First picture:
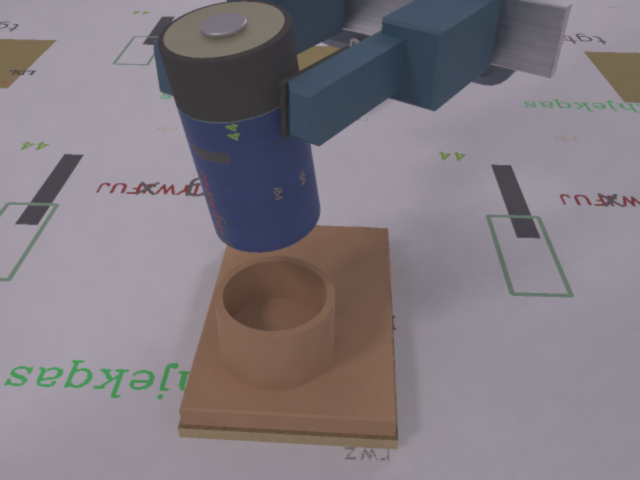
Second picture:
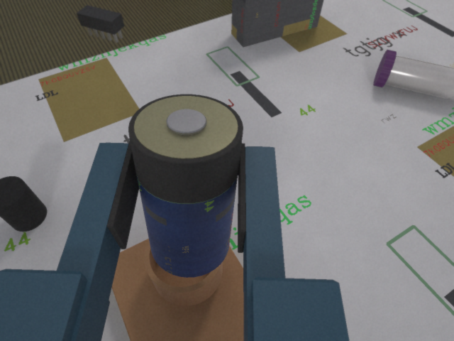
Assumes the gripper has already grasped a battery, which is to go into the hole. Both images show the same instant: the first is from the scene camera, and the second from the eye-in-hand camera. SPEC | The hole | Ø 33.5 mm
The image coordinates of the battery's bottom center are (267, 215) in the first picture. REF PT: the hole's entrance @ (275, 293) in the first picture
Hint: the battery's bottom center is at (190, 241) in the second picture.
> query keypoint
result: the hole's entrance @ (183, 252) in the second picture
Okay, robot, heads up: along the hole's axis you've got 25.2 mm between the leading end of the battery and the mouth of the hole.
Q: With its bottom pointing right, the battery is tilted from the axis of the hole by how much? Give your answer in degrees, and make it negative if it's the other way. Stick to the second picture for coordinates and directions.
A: -5

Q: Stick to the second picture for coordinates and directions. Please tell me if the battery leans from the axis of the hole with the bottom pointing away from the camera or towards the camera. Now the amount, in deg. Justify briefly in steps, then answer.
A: If it were straight, the battery would be seen about 25° from end-on
It's seen about 33° from end-on
Its rear end leans 33 - 25 = 8° away from the camera, so its bottom points towards the camera
=> 8° towards

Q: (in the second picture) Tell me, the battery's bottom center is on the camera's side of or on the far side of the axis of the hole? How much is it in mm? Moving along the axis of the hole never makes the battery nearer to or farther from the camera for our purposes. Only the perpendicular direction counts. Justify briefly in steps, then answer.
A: The second picture: bottom at (190, 241), hole at (183, 252)
The first picture: bottom at (267, 215), hole at (275, 293)
Let g be the gap along the axis, d the offset away from the second picture's camera, and s the offset to the right in the second picture
s ≈ 4.1 mm
In the second picture it looks 3.6 mm out along the axis: 0.39 g + 0.92 d - 0.03 s = 3.6
In the first picture it looks 23.9 mm out along the axis: 0.74 g - 0.62 d + 0.25 s = 23.9
Solving: g = 25.3 mm, d = -6.7 mm
=> 6.7 mm to the camera's side
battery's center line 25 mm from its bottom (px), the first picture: (252, 149)
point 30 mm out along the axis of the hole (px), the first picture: (271, 217)
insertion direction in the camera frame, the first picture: [-0.01, 0.80, 0.60]
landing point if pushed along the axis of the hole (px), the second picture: (194, 263)
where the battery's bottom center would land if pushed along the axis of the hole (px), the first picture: (270, 278)

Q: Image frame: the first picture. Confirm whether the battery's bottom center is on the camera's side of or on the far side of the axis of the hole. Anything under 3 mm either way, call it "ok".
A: far side
